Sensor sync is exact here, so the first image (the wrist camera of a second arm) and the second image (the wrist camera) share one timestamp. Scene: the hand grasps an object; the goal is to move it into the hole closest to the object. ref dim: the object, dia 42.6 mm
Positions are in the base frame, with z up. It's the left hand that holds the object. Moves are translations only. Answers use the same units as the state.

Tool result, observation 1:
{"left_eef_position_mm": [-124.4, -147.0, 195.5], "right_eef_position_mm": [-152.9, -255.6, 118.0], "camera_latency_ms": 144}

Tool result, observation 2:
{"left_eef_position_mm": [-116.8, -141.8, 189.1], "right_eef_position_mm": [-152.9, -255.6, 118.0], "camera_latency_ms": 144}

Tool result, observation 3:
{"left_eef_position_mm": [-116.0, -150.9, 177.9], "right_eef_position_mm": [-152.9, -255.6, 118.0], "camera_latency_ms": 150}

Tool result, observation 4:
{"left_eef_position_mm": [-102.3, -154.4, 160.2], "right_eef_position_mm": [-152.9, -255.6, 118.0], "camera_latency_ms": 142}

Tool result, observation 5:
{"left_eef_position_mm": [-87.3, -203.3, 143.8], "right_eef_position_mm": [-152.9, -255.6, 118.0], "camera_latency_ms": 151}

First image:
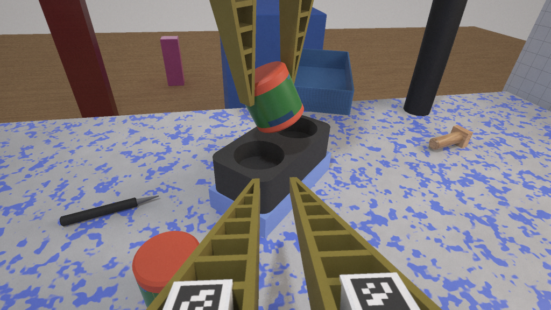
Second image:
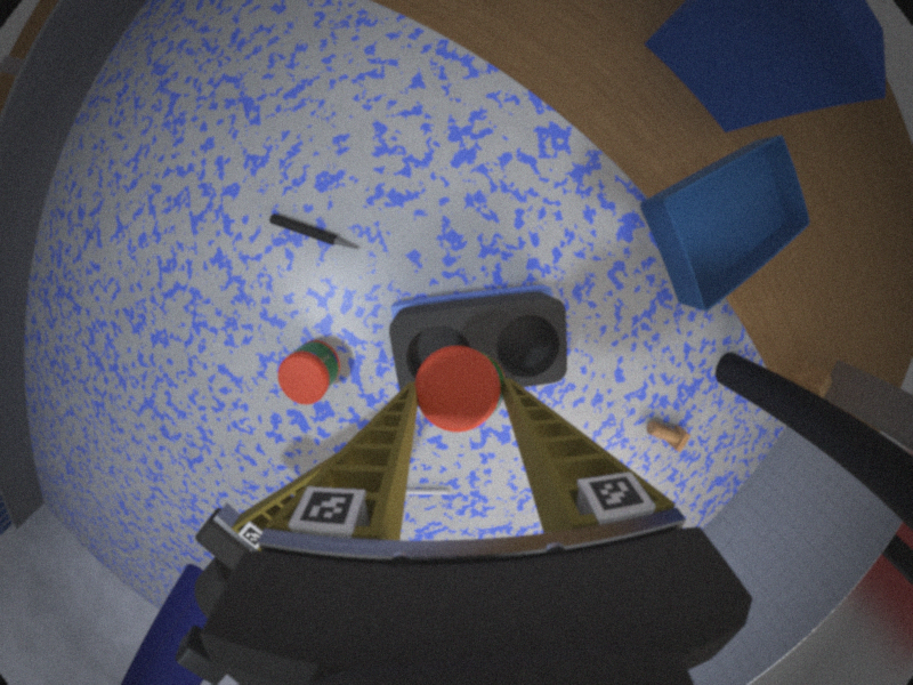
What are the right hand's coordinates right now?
[-152.9, -255.6, 118.0]

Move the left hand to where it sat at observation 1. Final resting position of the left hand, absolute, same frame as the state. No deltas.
[-124.4, -147.0, 195.5]

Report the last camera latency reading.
151 ms

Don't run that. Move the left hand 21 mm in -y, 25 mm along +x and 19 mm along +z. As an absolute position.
[-62.3, -224.3, 162.8]
